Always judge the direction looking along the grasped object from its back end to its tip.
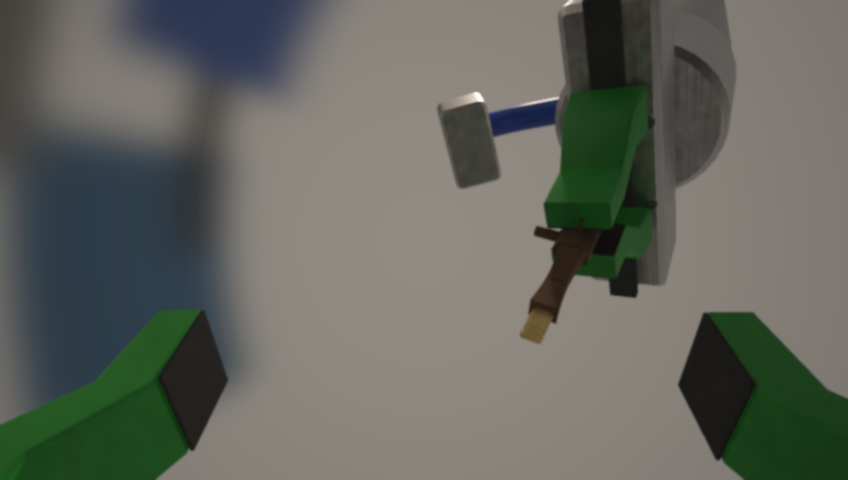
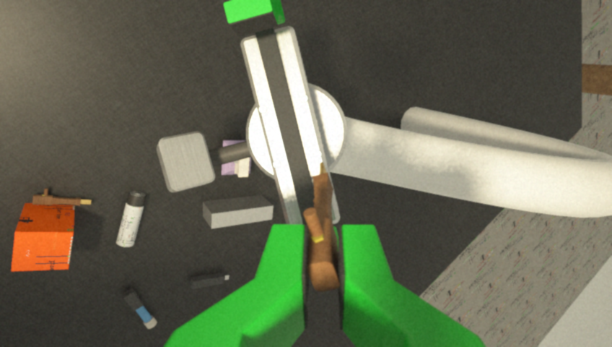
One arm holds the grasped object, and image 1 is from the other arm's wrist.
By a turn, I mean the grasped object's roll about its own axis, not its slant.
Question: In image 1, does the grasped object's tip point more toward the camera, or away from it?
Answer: Toward
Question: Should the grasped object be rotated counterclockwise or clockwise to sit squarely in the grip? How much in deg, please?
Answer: Clockwise, 15 deg
